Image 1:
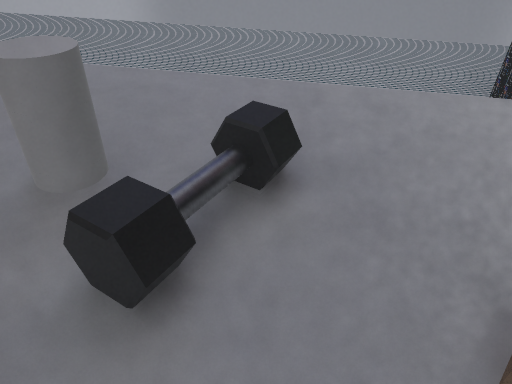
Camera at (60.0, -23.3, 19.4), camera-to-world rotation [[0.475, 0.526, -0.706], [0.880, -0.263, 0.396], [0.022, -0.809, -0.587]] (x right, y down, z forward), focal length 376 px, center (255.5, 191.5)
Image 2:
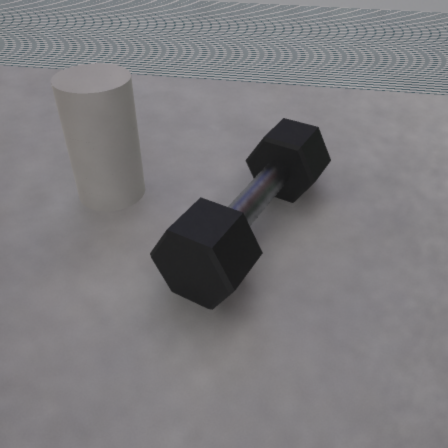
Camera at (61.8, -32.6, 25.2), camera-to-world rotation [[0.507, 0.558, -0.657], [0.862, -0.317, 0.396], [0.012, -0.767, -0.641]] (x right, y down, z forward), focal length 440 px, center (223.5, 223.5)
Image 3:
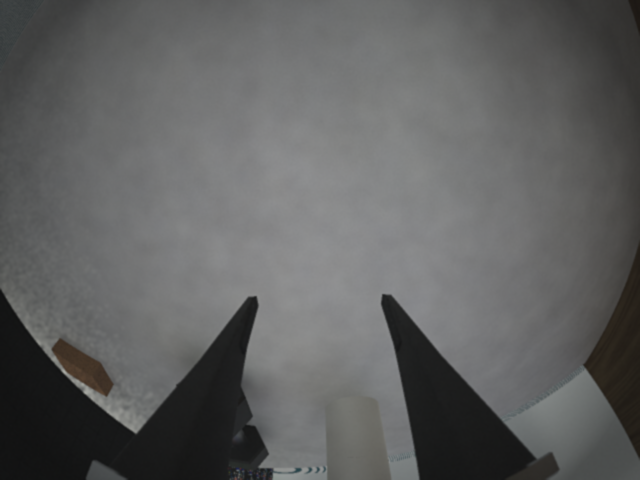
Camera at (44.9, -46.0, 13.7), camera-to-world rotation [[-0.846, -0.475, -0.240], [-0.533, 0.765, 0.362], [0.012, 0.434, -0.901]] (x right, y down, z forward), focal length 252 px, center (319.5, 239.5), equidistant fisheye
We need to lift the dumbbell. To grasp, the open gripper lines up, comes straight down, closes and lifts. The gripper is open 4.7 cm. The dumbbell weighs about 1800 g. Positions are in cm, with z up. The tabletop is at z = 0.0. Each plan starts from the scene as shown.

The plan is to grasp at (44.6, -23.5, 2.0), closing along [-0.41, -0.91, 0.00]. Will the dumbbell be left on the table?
Yes.

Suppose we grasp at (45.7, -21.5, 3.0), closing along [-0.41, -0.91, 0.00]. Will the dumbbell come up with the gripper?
No
